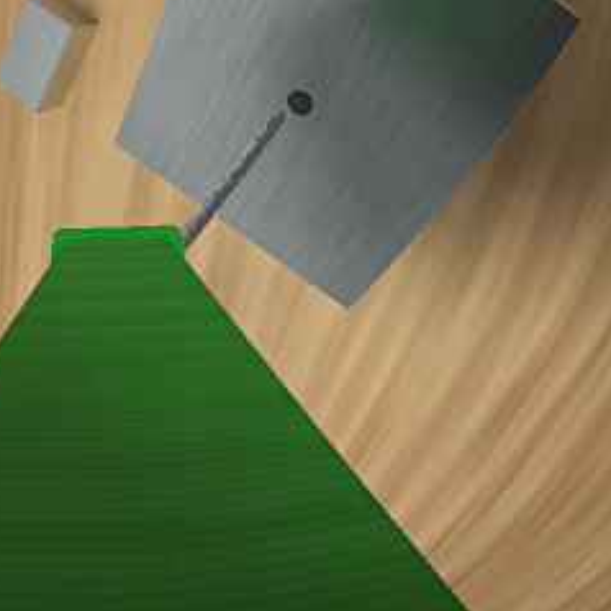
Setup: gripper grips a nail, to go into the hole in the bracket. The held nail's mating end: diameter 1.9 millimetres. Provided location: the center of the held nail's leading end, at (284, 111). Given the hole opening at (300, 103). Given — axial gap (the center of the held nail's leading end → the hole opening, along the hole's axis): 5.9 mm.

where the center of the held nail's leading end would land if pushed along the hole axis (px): (295, 99)
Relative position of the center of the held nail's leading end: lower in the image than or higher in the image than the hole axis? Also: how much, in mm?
1 mm higher
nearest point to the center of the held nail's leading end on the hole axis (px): (288, 116)
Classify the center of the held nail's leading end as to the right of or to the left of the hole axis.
left
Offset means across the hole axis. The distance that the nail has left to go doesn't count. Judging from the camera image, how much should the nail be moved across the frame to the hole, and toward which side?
1 mm toward the right
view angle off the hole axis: 29 degrees
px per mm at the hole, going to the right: 5.6
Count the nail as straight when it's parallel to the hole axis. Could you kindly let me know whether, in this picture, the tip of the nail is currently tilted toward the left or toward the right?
The tip is tilted toward the left.
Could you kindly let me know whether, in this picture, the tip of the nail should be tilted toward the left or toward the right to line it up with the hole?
The tip should be tilted toward the right.
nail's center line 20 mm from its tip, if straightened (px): (234, 167)
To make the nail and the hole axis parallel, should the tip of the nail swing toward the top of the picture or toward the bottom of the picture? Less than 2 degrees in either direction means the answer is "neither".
up
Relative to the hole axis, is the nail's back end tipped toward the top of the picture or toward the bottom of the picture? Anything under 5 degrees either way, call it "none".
none
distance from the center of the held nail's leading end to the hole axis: 1 mm
